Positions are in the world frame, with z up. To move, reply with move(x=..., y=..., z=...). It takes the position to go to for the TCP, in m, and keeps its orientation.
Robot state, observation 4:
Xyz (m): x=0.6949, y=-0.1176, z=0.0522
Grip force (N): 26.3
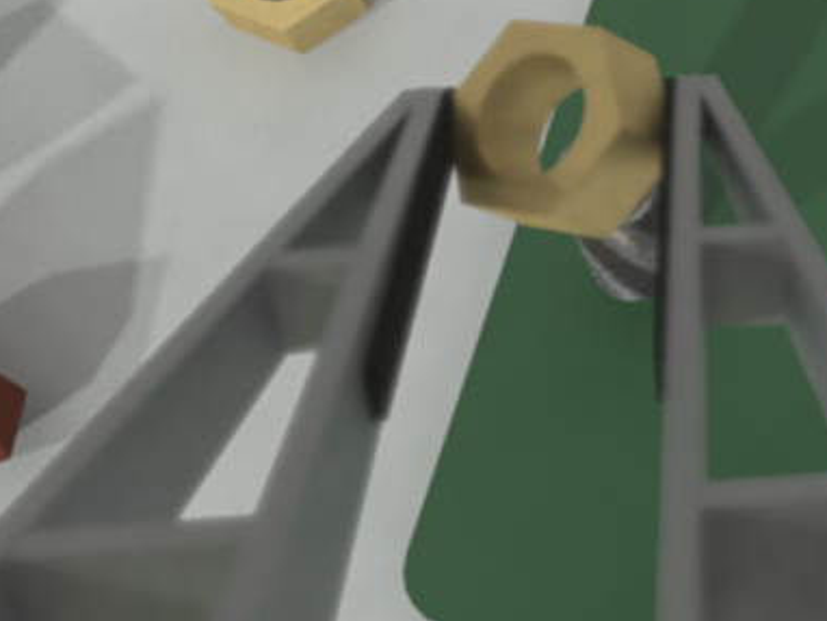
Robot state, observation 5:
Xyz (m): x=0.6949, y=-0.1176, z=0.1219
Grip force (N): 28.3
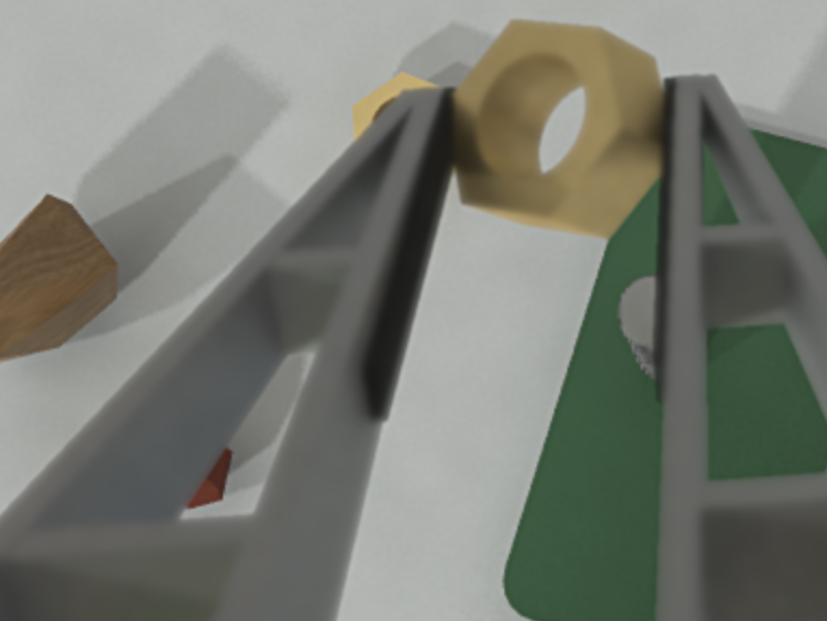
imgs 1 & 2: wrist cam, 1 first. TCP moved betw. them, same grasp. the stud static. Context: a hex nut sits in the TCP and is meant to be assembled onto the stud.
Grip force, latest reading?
28.3 N
